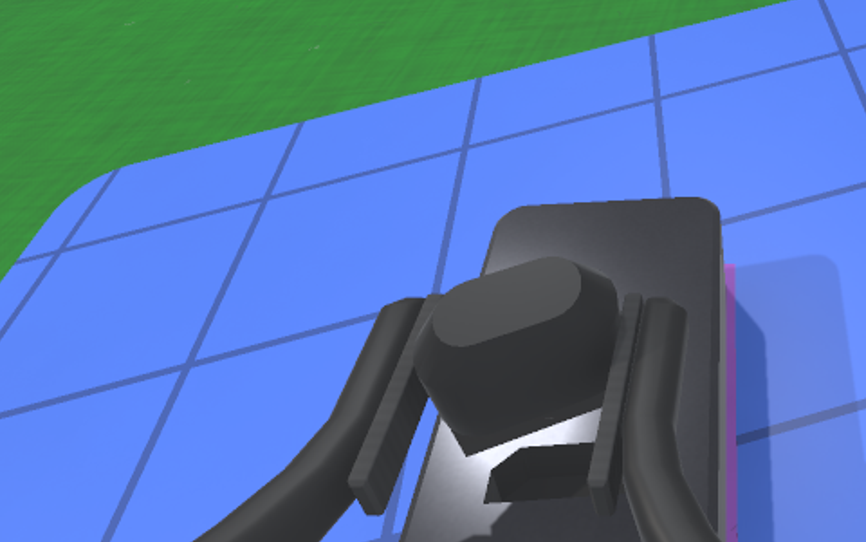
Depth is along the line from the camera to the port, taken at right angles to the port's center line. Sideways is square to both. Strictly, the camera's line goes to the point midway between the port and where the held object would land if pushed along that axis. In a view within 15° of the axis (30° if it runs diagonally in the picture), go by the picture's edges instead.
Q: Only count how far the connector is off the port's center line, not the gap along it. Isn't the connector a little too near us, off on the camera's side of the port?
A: No
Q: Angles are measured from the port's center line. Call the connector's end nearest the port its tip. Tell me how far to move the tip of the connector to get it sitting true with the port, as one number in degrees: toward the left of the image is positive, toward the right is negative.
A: 3.0°
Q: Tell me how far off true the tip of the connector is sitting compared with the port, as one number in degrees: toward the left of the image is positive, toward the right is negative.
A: -3.0°
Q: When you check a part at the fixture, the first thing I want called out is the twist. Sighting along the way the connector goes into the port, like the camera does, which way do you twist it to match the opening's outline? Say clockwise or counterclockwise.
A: clockwise
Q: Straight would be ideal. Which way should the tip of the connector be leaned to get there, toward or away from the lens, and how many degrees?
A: Toward the lens, 8.4°
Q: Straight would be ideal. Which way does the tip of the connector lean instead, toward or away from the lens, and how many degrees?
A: Away from the lens, 8.4°
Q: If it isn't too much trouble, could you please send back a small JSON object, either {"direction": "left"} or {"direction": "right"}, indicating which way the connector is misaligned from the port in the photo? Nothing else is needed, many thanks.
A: {"direction": "left"}
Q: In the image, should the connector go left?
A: No
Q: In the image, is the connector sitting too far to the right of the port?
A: No
